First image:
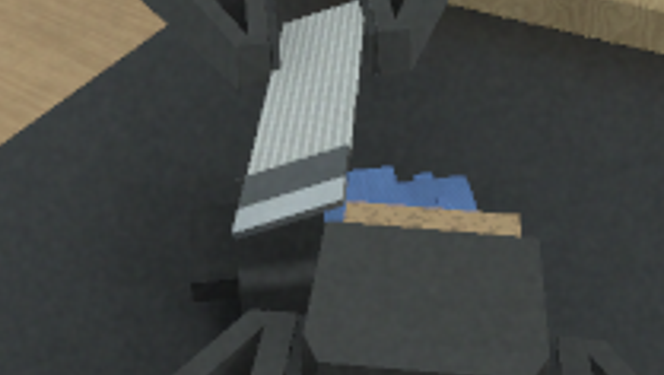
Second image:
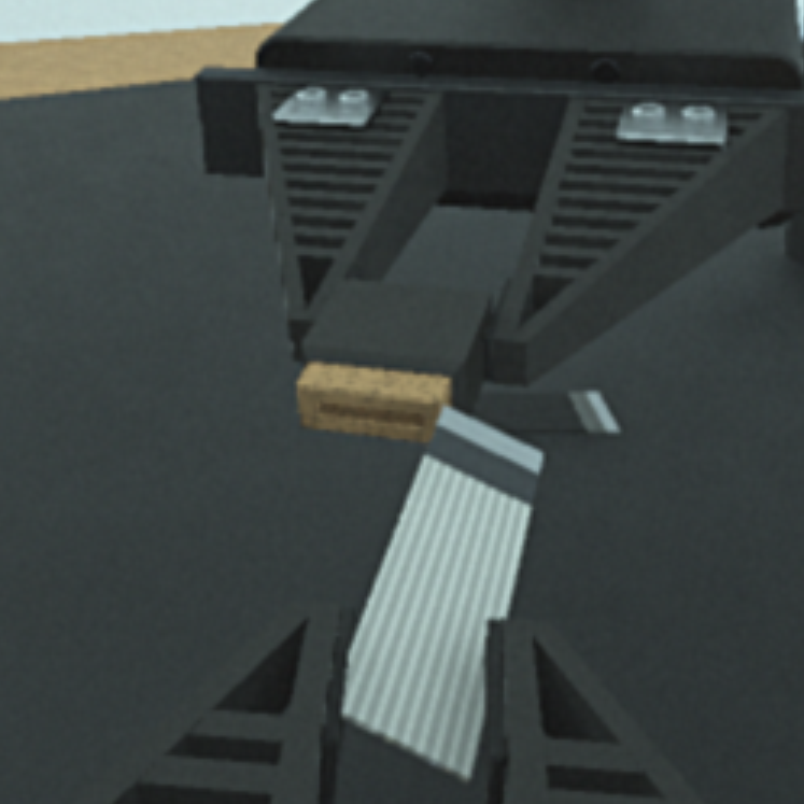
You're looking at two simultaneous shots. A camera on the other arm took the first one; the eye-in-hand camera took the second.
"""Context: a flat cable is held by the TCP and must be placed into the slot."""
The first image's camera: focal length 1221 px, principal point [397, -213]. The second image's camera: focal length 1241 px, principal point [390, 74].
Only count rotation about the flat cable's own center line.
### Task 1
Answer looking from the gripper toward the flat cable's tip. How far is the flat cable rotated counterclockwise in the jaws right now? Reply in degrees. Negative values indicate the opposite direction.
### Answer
-19
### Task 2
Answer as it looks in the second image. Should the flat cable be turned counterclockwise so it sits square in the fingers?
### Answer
yes
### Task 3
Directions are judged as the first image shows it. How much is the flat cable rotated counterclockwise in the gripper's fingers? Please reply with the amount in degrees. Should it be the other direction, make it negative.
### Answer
19
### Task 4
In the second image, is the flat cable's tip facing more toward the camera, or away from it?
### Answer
away
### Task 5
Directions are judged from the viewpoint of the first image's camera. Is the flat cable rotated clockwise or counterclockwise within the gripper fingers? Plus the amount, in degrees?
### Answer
counterclockwise, 19°
